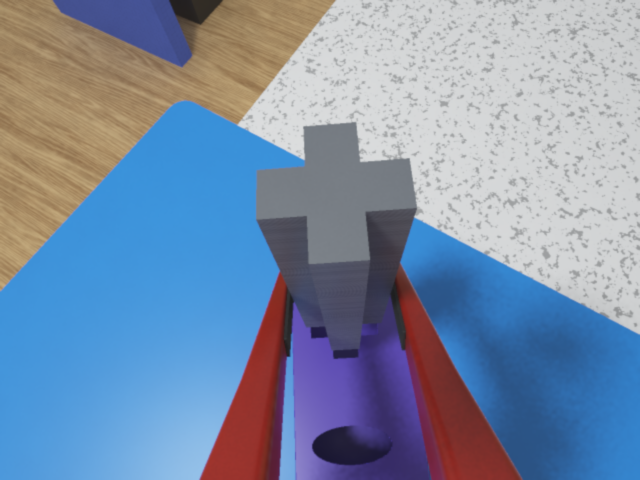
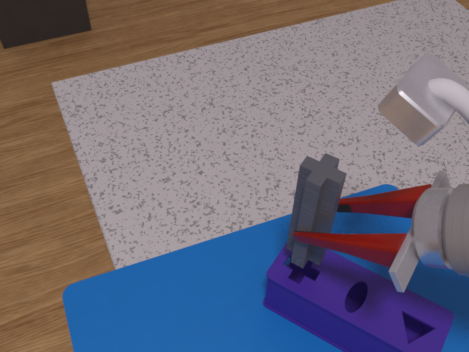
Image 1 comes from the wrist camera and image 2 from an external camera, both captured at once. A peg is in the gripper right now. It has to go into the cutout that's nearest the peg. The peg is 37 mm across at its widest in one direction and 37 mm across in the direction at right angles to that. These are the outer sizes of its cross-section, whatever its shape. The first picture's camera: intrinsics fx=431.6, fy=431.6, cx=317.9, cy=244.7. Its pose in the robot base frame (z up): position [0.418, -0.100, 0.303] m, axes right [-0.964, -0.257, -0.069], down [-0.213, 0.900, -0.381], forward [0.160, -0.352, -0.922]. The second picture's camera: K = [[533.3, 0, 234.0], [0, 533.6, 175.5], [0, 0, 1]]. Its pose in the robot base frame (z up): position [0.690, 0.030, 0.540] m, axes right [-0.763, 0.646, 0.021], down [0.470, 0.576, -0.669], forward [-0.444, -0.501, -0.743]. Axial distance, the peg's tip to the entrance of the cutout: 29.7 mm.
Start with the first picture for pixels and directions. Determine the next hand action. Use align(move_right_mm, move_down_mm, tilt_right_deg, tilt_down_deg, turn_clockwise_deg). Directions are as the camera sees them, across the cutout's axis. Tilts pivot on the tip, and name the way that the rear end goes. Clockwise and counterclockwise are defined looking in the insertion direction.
align(0.0, -0.1, 0, 0, 0)
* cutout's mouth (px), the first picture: (343, 324)
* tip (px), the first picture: (342, 311)
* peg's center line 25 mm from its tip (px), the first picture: (341, 298)
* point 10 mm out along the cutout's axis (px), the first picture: (343, 320)
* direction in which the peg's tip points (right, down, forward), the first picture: [0.07, 0.38, 0.92]
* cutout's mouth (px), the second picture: (301, 267)
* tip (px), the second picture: (305, 252)
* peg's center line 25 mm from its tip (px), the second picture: (308, 237)
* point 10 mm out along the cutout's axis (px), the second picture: (302, 262)
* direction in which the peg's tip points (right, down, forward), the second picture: [-0.02, 0.67, 0.74]
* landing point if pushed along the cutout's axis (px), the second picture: (301, 268)
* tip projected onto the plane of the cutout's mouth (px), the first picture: (343, 324)
